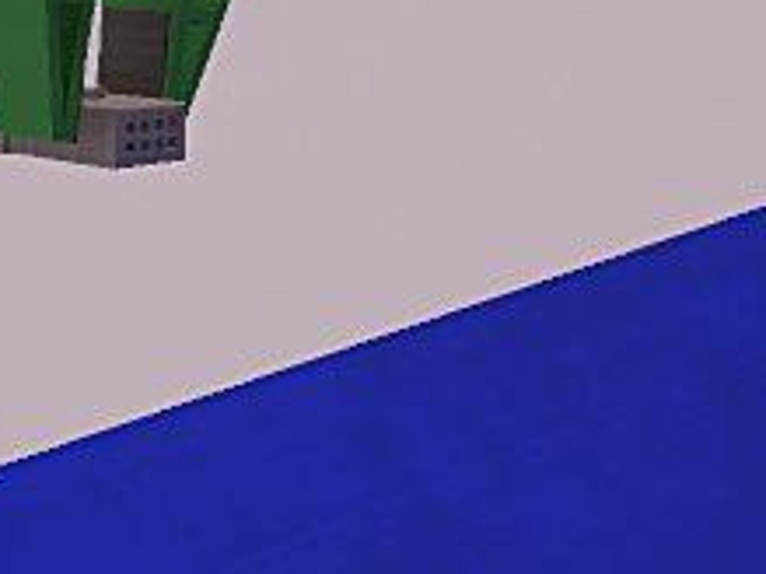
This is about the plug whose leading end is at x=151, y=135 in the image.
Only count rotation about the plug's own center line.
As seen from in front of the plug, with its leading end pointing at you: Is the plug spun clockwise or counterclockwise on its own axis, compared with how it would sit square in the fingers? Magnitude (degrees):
Counterclockwise, 8 degrees
